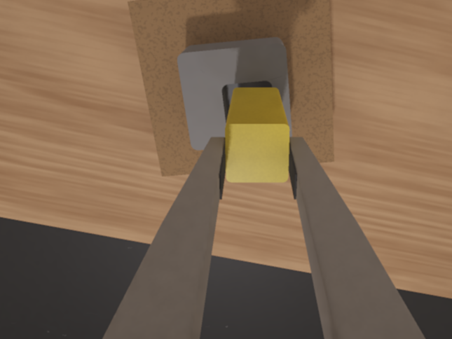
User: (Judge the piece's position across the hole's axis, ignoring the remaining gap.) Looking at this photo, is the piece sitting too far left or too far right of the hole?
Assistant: It's sitting too far right.
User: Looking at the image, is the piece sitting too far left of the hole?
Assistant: No
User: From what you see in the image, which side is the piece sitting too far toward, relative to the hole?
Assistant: The right
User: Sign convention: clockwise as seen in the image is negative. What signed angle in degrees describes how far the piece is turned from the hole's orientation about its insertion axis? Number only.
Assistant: -6
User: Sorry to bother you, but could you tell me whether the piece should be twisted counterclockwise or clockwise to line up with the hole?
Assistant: Counterclockwise
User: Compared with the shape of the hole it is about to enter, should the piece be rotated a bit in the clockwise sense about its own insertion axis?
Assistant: No
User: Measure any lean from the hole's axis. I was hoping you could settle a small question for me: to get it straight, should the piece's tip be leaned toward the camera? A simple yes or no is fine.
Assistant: Yes
